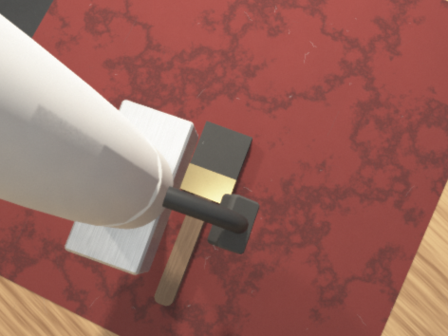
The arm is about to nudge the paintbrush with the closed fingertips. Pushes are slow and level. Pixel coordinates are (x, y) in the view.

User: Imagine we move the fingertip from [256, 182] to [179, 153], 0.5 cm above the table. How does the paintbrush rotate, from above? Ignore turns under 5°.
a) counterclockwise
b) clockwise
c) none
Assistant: a
